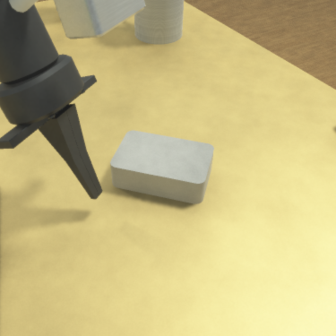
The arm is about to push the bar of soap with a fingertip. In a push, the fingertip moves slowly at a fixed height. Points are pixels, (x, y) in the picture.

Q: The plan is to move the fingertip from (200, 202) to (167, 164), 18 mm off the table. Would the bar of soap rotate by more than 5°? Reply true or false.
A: true
